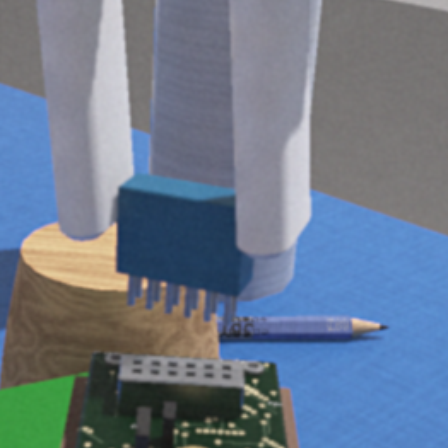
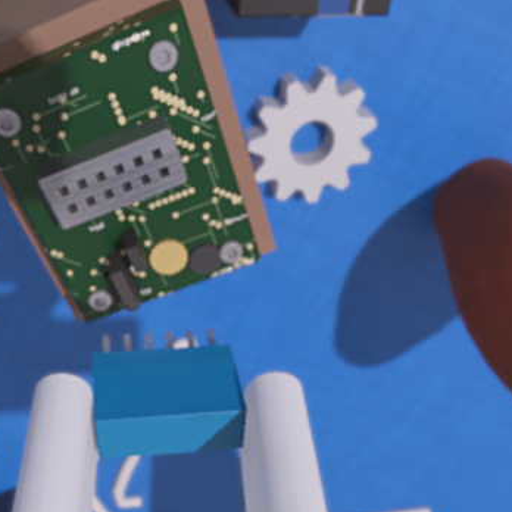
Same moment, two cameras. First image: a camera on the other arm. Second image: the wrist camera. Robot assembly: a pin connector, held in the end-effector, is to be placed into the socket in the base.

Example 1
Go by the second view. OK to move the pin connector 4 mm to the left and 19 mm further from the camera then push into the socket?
Not yet. That move goes the wrong way. Twist the pin connector 19.5 degrees anticlockwise, as seen from its tail end. Shift the pin connector 4 mm to the left and 19 mm nearer to the camera. Then push it straight in.

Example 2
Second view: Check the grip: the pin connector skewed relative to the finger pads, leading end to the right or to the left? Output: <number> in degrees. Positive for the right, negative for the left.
-5.4
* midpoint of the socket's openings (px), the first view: [181, 369]
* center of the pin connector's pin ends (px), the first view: [181, 310]
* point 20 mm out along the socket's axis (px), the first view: [188, 276]
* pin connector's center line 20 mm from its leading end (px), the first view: [187, 202]
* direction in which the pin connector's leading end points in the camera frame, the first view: [-0.04, 0.92, 0.40]
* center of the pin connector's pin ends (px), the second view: [158, 343]
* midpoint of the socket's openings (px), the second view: [113, 182]
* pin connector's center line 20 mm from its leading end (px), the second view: [170, 425]
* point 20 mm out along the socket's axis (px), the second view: [119, 240]
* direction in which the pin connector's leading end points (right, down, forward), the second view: [-0.10, -0.68, 0.73]
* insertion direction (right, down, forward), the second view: [-0.10, -0.68, 0.73]
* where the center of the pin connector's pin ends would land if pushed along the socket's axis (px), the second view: [147, 272]
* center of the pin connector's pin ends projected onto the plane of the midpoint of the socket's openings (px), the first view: [174, 420]
